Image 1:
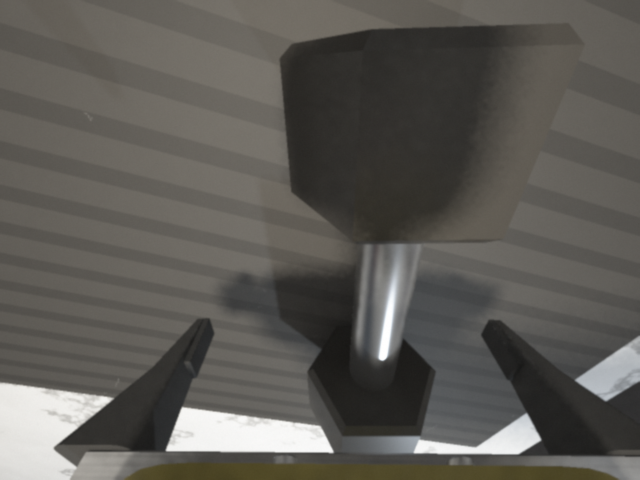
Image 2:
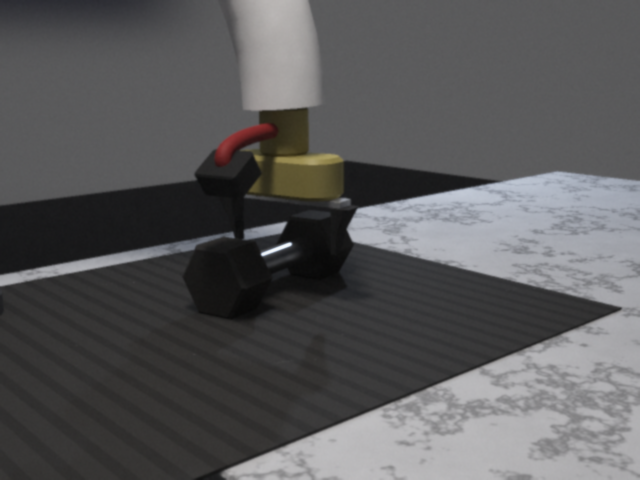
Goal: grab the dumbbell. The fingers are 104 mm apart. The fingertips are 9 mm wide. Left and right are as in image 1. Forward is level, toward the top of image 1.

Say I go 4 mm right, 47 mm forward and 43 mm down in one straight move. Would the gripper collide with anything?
Yes.
